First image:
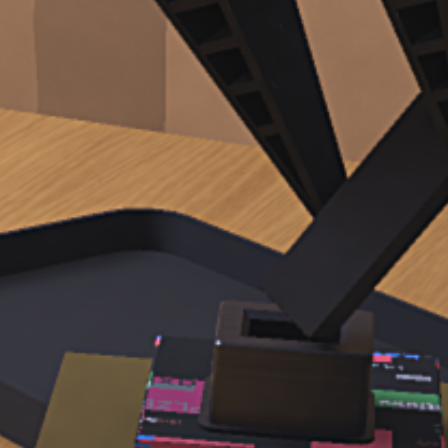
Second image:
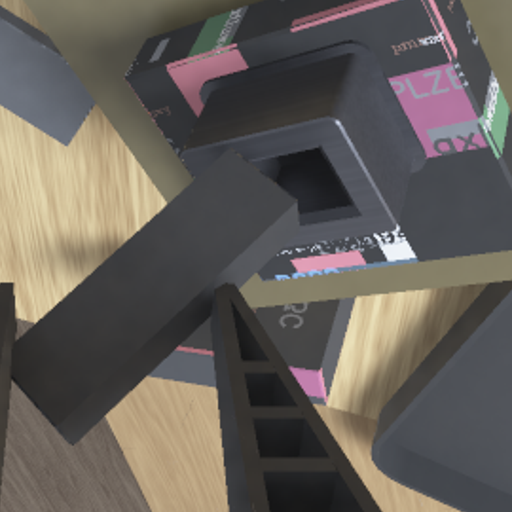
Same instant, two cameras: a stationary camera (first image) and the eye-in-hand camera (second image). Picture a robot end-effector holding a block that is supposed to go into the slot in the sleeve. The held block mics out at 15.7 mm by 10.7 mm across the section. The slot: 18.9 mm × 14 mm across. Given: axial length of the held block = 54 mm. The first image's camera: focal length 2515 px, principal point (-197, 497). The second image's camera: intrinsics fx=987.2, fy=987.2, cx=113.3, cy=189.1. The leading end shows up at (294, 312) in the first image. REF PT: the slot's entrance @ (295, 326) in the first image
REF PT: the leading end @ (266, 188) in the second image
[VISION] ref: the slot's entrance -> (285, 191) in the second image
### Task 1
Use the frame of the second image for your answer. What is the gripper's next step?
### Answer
Tilt the block's tail end 25 degrees to the right and 23 degrees toward the viewer, pivoting on its leading end. Twist it 32 degrees anticlockwise, as seen from its tail end. Move the block 3 mm to the right and 4 mm away from the viewer. Then slide it straight in.
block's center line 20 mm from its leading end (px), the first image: (357, 239)
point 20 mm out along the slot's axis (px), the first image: (304, 234)
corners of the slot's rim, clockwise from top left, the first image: (250, 311), (341, 318), (341, 341), (247, 334)
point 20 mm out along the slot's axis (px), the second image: (255, 274)
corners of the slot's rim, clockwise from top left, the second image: (222, 173), (316, 153), (350, 211), (258, 226)
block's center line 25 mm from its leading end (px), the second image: (161, 285)
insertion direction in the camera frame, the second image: [0.36, -0.68, 0.64]
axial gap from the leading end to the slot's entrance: 5 mm
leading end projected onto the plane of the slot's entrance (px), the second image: (274, 169)
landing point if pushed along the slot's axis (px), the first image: (292, 335)
